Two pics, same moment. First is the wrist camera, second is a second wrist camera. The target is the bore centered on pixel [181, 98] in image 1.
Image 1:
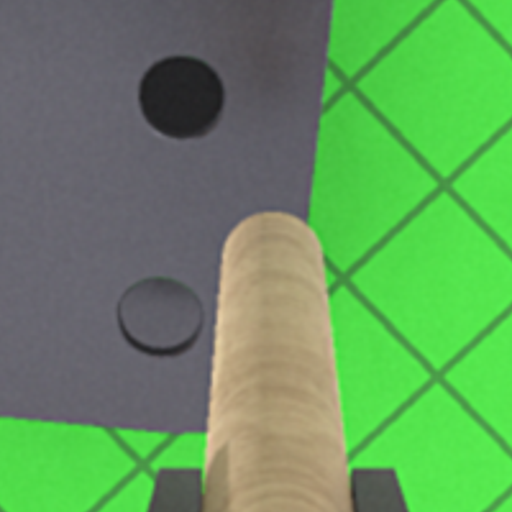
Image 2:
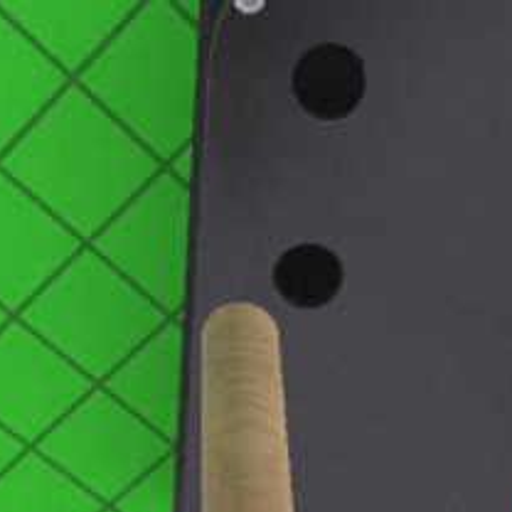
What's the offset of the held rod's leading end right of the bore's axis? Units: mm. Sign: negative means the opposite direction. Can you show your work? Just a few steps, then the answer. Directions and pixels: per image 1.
Tip at (272, 255), bore at (181, 98)
Gap along the axis ≈ 37.1 mm
Pushed straight in, it lands at (269, 152)
Its miss has a component of 91.6 px right
Scale that way ≈ 7.57 px/mm
Offset = 91.6 / 7.57 = 12.1 mm
Answer: 12.1
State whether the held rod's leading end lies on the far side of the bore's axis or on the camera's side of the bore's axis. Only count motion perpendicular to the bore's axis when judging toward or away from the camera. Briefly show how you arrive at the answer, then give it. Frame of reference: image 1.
Image 1: tip at (272, 255), bore at (181, 98)
Image 2: tip at (239, 332), bore at (308, 277)
Let g be the gap along the axis, d the offset away from image 1's camera, and s the offset to the right in image 1
s ≈ 12.1 mm
In image 1 it looks 15.0 mm out along the axis: 0.27 g + 0.96 d - 0.11 s = 15.0
In image 2 it looks 6.2 mm out along the axis: 0.38 g - 0.91 d - 0.18 s = 6.2
Solving: g = 37.5 mm, d = 6.5 mm
Answer: far side
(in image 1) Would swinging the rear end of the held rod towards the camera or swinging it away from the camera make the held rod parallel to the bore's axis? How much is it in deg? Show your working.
If it were straight, the held rod would be seen about 21° from end-on
It's seen about 18° from end-on
Its rear end leans 21 - 18 = 3° towards the camera, so its tip points away from the camera
Answer: away, 3°
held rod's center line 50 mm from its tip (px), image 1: (276, 469)
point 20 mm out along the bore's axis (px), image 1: (173, 143)
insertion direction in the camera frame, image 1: [0.00, -0.19, 0.98]
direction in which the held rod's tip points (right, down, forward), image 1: [0.01, -0.14, 0.99]
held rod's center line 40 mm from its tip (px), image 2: (246, 489)
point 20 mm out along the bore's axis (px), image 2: (315, 328)
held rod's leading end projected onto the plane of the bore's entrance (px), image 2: (237, 235)
